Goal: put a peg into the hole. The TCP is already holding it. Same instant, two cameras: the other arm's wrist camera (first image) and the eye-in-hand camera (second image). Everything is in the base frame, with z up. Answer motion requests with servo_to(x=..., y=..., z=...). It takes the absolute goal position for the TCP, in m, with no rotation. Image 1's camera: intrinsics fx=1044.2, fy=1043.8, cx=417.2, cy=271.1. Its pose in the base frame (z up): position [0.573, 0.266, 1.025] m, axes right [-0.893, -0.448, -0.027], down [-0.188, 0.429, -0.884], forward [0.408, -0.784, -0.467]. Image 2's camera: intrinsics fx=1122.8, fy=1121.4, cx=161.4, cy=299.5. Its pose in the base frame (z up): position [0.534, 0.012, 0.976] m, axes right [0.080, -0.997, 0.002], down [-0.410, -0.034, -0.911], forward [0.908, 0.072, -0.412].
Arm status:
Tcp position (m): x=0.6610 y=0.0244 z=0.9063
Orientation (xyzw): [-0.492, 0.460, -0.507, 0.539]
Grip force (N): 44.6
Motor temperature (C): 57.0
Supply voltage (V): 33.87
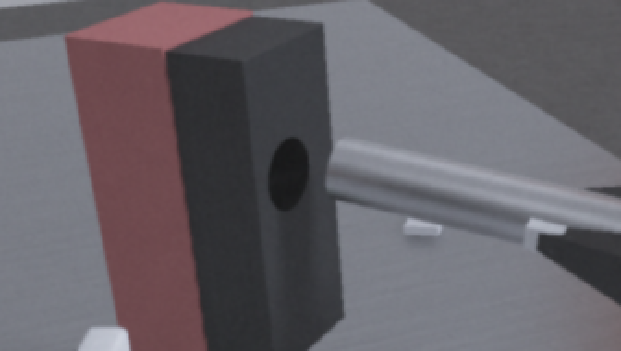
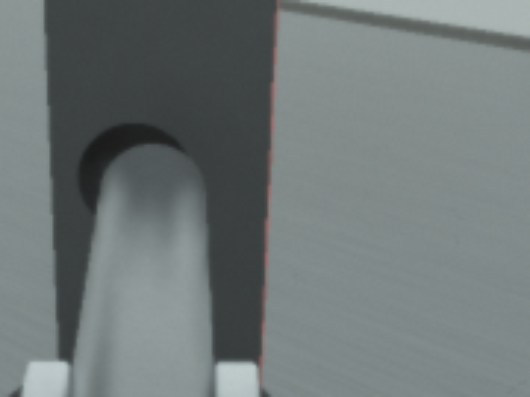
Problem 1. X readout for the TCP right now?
0.6610 m
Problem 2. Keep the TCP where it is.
servo_to(x=0.6610, y=0.0244, z=0.9063)
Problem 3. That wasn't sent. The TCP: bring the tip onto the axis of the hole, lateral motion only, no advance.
servo_to(x=0.6610, y=0.0290, z=0.9038)
